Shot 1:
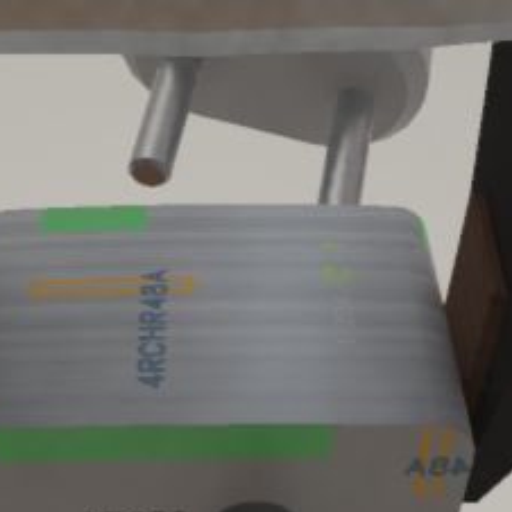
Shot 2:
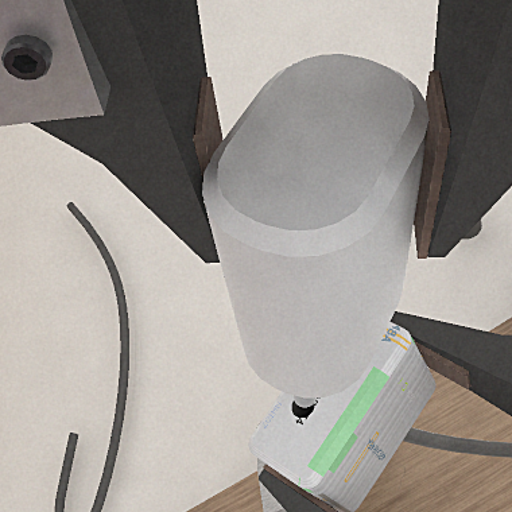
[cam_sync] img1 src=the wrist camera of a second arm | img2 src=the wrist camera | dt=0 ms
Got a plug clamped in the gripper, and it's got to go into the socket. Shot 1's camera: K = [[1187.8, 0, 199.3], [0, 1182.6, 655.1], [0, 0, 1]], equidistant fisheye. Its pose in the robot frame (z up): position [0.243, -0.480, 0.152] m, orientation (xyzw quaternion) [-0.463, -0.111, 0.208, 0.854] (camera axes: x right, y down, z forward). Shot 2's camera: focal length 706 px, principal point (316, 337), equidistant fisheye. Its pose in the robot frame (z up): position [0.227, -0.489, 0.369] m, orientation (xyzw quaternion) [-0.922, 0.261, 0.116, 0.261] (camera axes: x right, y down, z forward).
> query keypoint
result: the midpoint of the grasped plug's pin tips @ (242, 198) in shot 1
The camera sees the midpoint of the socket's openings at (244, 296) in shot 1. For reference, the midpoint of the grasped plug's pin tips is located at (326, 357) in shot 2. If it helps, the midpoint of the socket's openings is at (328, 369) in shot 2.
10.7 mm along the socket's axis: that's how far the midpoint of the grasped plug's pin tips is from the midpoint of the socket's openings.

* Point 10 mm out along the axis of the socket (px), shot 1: (241, 233)
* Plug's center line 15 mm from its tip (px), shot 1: (266, 94)
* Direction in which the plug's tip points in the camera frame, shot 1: [-0.18, 0.94, -0.29]
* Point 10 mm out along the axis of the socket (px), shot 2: (311, 350)
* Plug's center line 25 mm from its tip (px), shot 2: (324, 293)
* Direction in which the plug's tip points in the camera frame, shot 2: [0.02, 0.44, 0.90]
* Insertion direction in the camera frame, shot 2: [0.34, 0.41, 0.84]
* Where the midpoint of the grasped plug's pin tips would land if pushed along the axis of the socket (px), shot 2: (342, 376)
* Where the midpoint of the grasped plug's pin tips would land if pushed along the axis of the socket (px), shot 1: (246, 264)
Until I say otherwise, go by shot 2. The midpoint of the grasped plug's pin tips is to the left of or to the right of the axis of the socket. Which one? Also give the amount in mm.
Right, 3 mm
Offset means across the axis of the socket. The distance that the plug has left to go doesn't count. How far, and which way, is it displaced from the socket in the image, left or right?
3 mm right
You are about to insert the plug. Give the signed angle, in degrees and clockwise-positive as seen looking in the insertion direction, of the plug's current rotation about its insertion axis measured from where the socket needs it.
-11°
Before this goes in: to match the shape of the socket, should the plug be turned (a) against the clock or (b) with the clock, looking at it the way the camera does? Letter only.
b
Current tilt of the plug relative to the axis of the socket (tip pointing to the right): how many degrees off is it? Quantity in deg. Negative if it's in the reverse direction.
-19
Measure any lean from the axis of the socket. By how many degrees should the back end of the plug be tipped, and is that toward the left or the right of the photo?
19°, toward the left.
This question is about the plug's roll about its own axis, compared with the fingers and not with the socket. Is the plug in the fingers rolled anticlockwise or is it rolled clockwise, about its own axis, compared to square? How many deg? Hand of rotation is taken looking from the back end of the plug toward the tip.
Clockwise, 26°
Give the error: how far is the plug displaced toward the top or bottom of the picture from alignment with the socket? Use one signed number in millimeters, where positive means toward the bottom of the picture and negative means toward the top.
+2 mm
